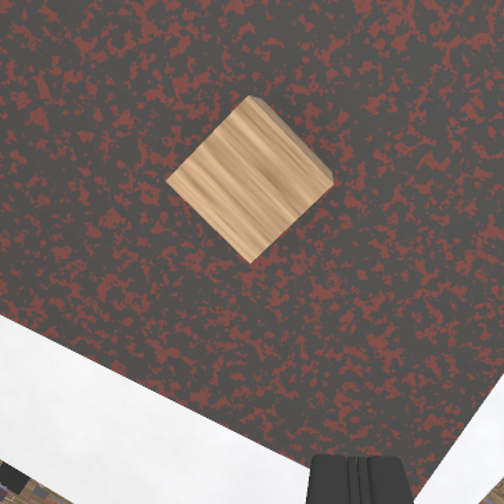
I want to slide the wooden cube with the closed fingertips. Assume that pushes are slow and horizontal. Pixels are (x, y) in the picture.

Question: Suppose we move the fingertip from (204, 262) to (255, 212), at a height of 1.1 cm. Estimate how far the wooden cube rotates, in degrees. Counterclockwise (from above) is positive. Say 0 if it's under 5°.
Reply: 27
